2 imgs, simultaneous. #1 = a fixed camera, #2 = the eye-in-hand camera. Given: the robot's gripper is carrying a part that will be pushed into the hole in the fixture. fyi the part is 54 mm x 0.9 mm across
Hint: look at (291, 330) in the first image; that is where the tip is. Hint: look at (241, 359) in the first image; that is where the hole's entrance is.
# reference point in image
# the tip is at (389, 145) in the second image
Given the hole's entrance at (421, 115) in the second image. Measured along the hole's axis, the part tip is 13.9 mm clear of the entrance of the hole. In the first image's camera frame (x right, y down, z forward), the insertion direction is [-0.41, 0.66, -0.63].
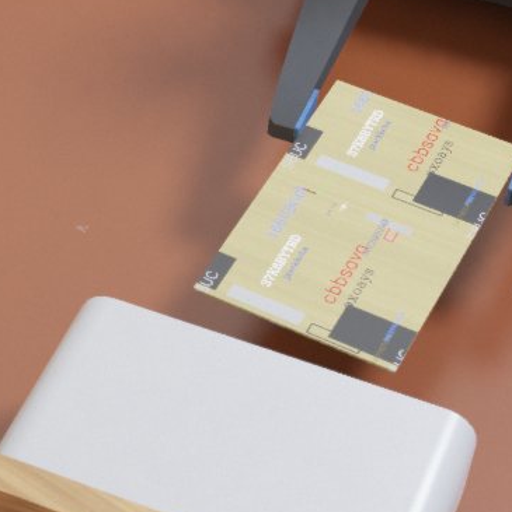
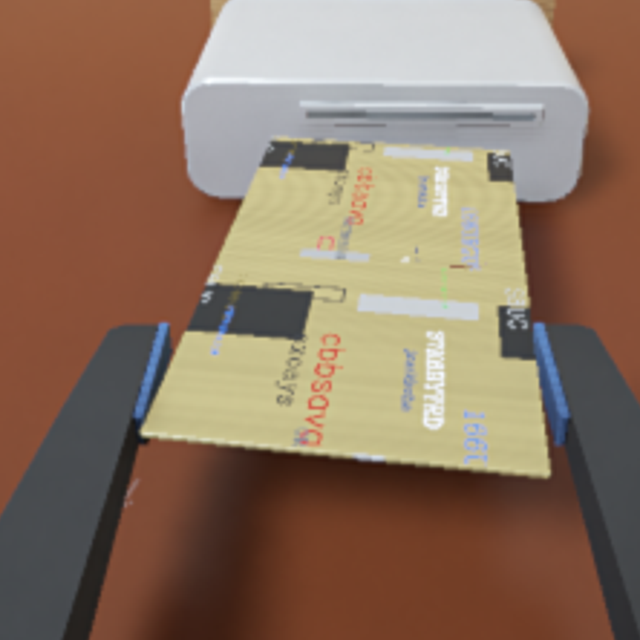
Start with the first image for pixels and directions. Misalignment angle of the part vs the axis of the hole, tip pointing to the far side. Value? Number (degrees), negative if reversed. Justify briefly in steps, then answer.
Tip at (291, 330)
50 mm back along its center line: (375, 199)
If it were straight, that would be at (356, 200)
The difference has a component of 9.8 px to the near side
At about 2.77 px/mm, that's 9.8 / 2.77 = 3.5 mm
Its rear end leans asin(3.5 / 50) = 4° that way, so its tip points to the far side
So: 4
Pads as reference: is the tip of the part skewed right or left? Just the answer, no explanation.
Left
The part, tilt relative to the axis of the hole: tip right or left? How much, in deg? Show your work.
Tip at (291, 330)
50 mm back along its center line: (375, 199)
If it were straight, that would be at (356, 200)
The difference has a component of 16.5 px right
At about 3.89 px/mm, that's 16.5 / 3.89 = 4.2 mm
Its rear end leans asin(4.2 / 50) = 5° that way, so its tip points left
So: Left, 5°
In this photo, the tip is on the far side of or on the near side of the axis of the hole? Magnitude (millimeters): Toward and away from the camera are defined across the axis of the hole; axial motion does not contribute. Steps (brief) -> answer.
The first image: tip at (291, 330), hole at (241, 359)
The second image: tip at (389, 145), hole at (421, 115)
Let g be the gap along the axis, d the offset away from the first image's camera, and s the offset to the right in the first image
s ≈ 7.8 mm
In the first image it looks 11.9 mm out along the axis: 0.77 g - 0.64 d + 0.01 s = 11.9
In the second image it looks 5.8 mm out along the axis: 0.49 g + 0.87 d + 0.07 s = 5.8
Solving: g = 13.9 mm, d = -1.8 mm
So: Near side, 1.8 mm
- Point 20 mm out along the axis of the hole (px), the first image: (269, 303)
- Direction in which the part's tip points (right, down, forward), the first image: [-0.50, 0.66, -0.56]
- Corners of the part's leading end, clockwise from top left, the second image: (278, 136), (503, 150), (503, 153), (278, 140)
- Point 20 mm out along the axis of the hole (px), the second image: (426, 160)
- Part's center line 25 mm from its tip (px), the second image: (379, 204)
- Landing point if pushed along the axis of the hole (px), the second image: (388, 115)
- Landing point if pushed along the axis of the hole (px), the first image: (272, 369)
